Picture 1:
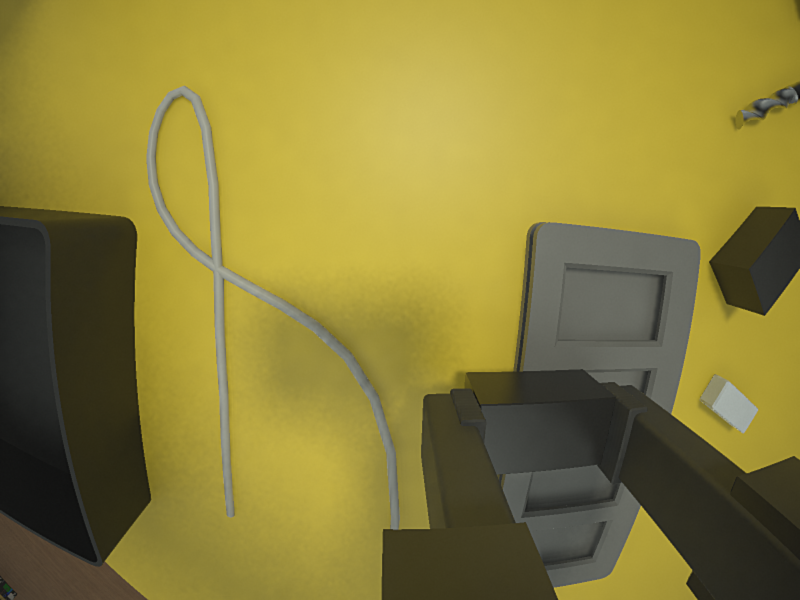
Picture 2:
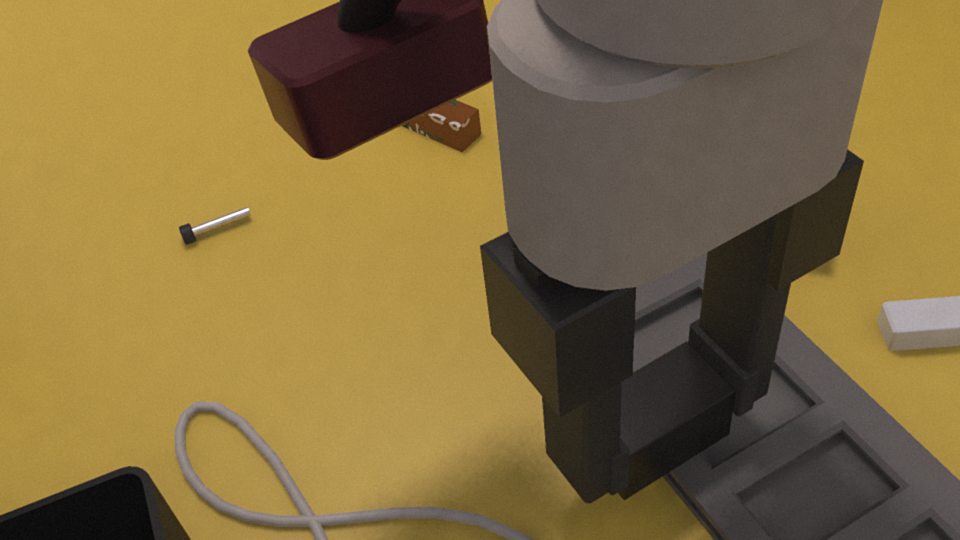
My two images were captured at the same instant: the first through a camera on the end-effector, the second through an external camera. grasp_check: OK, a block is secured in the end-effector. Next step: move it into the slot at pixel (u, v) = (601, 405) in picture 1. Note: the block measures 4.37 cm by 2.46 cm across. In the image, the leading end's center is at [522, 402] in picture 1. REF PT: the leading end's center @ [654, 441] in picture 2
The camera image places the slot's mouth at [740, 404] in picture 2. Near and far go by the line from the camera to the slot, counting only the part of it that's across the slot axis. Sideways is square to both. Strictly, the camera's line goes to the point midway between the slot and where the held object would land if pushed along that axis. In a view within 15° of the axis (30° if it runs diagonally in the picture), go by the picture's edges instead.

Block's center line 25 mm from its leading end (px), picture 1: [545, 436]
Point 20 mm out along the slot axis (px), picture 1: [626, 428]
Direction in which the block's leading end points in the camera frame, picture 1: [-0.01, -0.19, 0.98]
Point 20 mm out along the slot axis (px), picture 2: [746, 370]
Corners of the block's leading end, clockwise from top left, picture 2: [581, 447], [682, 387], [727, 434], [624, 499]
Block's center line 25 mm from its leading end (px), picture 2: [656, 399]
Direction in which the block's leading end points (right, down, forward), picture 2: [0.10, 0.67, 0.74]
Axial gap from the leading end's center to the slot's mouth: 1.8 mm
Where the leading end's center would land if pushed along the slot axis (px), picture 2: [654, 444]
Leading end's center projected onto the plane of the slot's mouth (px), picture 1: [521, 400]
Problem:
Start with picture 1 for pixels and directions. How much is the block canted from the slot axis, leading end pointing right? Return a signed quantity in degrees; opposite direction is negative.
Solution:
0
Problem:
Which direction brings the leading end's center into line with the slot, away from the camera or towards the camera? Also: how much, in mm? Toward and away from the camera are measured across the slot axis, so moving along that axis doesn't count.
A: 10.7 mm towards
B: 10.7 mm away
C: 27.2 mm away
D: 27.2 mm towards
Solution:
C
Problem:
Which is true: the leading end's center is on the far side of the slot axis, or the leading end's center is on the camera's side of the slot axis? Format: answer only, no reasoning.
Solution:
Camera's side
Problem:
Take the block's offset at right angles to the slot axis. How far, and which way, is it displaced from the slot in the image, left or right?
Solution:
21.0 mm left
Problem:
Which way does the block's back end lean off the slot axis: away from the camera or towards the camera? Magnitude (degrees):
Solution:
0°
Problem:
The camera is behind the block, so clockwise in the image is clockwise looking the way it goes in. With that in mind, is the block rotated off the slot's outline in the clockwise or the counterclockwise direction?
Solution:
It's rotated off in the counterclockwise direction.
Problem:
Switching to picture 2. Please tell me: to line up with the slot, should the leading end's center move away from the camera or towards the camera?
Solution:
Away
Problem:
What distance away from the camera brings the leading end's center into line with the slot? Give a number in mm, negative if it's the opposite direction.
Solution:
21.5
